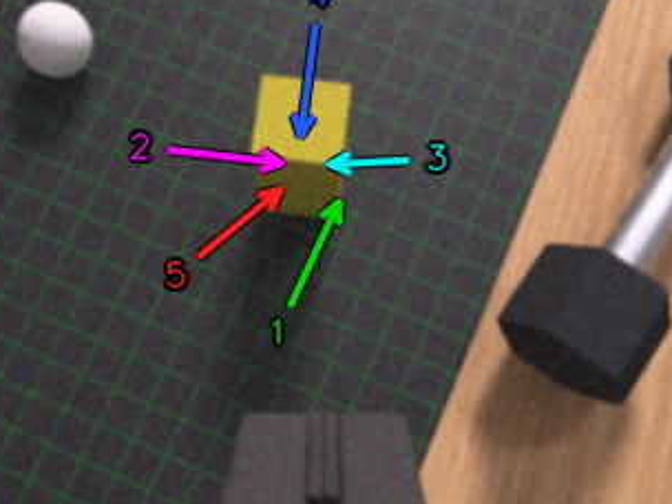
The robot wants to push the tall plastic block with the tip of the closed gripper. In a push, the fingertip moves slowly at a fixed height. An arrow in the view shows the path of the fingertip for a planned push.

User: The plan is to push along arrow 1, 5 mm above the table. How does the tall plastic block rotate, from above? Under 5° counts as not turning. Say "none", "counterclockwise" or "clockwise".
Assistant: counterclockwise

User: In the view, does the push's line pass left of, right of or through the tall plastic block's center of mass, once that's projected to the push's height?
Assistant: Right of it

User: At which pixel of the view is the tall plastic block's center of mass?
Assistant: (303, 154)

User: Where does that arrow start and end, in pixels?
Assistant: From (291, 304) to (338, 202)
